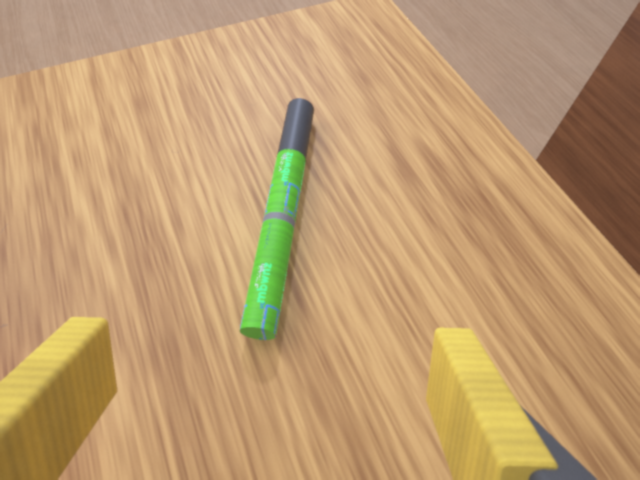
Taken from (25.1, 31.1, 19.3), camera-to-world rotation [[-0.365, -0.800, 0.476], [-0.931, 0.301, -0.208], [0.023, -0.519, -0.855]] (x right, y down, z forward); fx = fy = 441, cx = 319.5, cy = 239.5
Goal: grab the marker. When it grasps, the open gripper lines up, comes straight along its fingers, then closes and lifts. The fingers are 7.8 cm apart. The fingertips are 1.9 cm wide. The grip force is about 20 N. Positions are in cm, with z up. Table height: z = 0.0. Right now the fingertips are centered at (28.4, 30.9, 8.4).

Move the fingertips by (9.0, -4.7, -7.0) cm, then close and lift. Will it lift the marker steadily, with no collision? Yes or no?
Yes
